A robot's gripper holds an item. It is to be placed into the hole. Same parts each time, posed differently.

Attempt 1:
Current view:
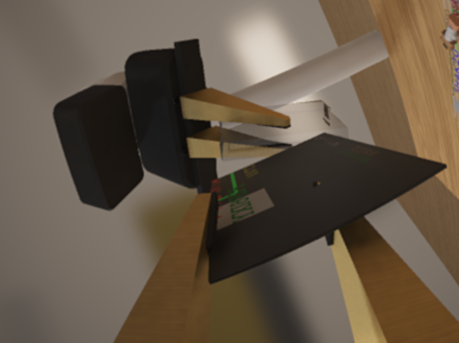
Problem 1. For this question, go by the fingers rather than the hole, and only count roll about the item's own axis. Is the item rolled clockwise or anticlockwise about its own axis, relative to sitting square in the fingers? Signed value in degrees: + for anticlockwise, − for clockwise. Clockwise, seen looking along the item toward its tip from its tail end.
17
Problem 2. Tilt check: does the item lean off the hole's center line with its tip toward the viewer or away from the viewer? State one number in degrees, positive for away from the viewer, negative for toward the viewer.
12
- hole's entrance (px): x=286, y=144
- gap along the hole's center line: 14 mm

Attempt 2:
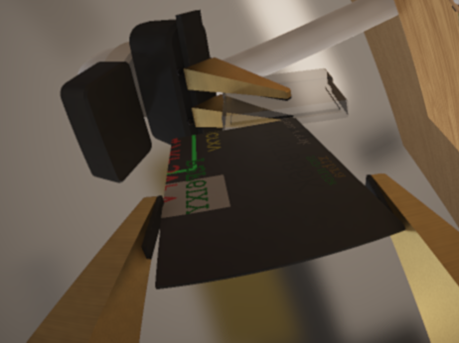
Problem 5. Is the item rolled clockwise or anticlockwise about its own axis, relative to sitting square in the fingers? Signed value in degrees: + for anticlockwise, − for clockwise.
1
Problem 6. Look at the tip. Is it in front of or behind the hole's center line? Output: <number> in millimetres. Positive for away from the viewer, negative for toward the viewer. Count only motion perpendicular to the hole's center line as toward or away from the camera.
-7
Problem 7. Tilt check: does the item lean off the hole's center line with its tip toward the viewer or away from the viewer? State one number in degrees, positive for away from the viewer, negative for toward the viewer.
6
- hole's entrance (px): x=286, y=117
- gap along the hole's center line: 20 mm

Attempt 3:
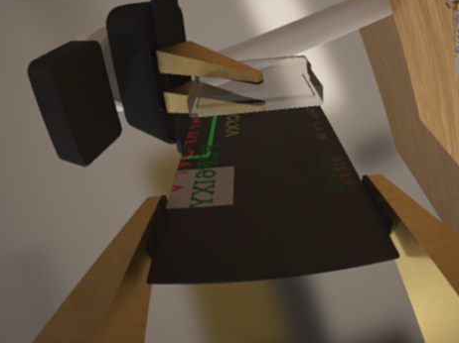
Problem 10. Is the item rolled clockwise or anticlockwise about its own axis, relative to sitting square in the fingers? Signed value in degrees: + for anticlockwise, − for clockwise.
0
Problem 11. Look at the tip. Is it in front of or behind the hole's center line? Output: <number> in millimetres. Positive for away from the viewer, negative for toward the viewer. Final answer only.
0
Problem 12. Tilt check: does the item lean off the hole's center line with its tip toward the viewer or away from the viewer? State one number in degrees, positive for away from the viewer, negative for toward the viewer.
0
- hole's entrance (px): x=255, y=101
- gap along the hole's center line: 12 mm

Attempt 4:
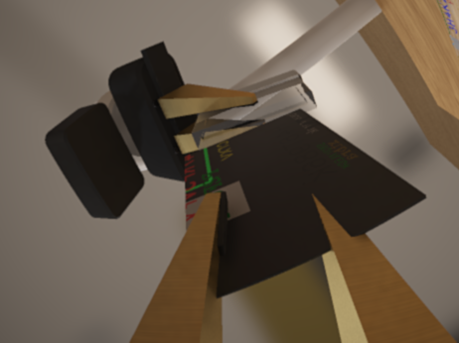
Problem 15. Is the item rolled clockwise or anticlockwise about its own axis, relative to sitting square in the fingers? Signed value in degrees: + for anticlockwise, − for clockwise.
15
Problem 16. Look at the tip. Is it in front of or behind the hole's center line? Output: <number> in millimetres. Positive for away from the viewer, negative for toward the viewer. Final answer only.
-2
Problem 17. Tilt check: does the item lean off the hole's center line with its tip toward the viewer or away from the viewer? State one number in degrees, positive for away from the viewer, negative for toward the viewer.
2
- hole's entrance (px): x=254, y=120
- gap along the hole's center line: 20 mm

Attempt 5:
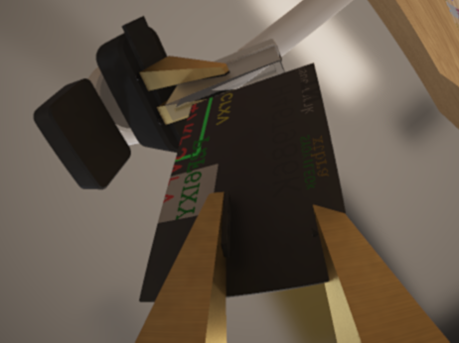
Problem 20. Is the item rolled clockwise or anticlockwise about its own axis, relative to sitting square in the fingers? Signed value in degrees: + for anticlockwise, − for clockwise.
19
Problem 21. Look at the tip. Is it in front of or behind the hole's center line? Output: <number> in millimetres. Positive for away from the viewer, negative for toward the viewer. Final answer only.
-13
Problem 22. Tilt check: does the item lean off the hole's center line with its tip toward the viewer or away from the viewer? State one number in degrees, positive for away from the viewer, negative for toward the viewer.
-15
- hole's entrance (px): x=224, y=91
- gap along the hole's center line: 29 mm
